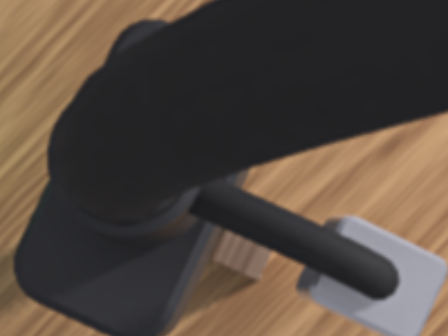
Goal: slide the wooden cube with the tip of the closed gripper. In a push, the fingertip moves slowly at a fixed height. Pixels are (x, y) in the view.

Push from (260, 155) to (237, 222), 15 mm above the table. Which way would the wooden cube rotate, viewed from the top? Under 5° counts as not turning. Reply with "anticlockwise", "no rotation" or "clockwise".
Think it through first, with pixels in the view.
In the view, it goes mostly down.
The center of mass is at (246, 247).
The push's line passes left of the center of mass.
Pushing down, left of the center of mass, turns it counterclockwise.
Answer: anticlockwise
